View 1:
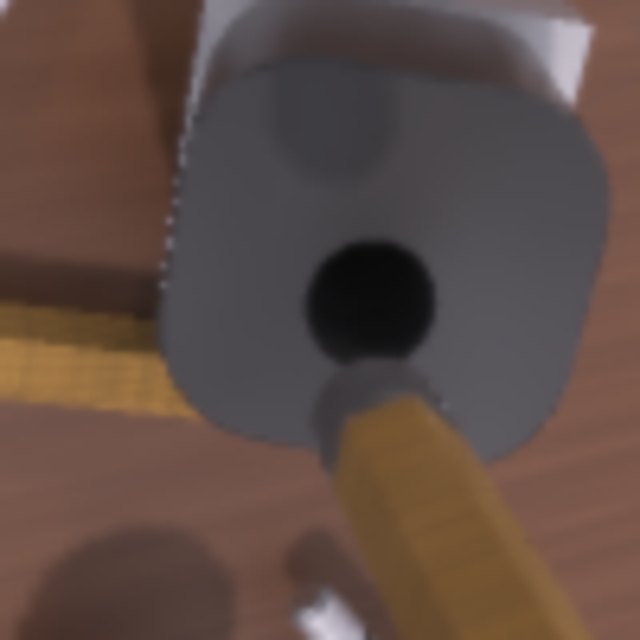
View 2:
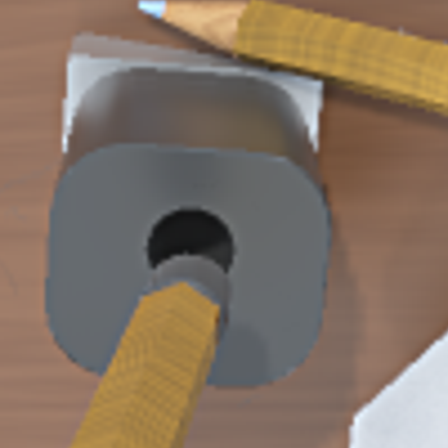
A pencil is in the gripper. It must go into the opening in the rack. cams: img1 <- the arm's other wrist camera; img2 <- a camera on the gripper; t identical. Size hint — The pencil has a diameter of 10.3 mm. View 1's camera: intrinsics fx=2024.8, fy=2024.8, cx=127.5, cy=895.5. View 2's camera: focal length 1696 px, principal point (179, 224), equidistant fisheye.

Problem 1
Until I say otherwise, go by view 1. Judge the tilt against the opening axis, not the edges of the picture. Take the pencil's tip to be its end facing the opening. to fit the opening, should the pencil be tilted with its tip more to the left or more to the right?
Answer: right
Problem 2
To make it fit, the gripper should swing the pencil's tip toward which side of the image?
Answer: Right
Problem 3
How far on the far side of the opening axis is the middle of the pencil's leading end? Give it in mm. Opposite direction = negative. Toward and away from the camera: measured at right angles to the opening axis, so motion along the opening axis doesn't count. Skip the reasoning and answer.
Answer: 2.7
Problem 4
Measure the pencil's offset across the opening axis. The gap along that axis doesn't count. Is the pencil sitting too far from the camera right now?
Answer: Yes
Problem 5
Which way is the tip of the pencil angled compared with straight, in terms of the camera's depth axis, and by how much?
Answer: Toward the camera, 2°
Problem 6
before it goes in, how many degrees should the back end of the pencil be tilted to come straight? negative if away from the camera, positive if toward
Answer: +2°
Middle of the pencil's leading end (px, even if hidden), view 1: (372, 417)
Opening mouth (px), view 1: (370, 306)
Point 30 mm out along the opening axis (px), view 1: (381, 409)
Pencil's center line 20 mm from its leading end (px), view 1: (421, 506)
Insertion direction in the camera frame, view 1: [0.07, -0.51, 0.86]
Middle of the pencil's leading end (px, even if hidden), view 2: (191, 292)
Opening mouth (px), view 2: (190, 249)
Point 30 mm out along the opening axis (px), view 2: (191, 335)
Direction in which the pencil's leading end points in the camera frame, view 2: [0.15, -0.31, 0.94]
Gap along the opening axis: 23.3 mm
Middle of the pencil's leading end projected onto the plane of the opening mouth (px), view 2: (191, 230)
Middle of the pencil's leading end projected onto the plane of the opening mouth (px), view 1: (365, 337)
